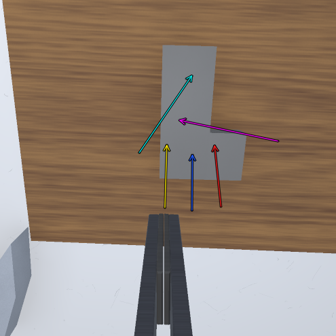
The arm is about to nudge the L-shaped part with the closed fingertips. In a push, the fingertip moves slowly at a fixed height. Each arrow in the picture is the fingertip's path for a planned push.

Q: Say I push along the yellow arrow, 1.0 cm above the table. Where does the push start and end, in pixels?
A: From [164, 207] to [166, 145]

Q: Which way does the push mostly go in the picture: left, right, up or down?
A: up

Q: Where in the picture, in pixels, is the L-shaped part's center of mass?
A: [193, 124]

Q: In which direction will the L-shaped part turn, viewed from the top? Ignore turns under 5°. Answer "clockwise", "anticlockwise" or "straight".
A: clockwise
